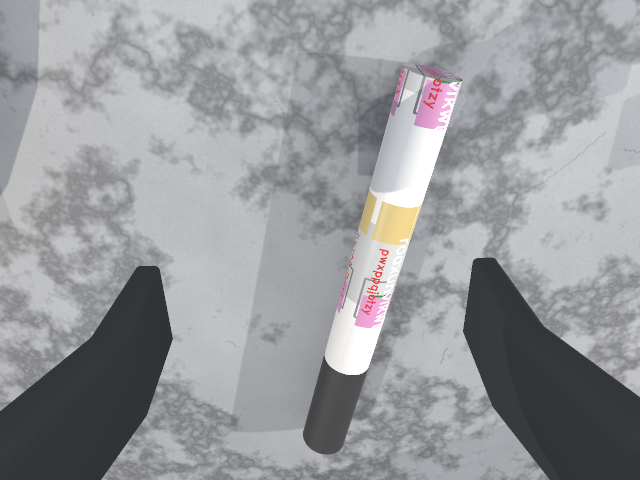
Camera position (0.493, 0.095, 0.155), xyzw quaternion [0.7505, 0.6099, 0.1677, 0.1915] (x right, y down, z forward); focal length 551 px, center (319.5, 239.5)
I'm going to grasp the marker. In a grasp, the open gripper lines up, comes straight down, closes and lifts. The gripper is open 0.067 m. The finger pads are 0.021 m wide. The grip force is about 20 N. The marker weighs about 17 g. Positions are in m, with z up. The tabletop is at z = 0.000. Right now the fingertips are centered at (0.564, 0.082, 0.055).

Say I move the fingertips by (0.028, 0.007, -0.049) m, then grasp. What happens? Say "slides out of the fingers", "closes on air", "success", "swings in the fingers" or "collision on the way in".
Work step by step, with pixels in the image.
Open fingertips: (251, 279) and (458, 274)
Their height above the table: 0.006 m
Way in: clear.
The fingers overlap it by 0.010 m from their tips.
Width at the pads: 0.018 m
Once gripped, the pads press on it head-on.
Weight: about 17 g
Center of mass: (367, 289), 0.004 m horizontally from the middle of where it's gripped
The pads can hold that.
Answer: success
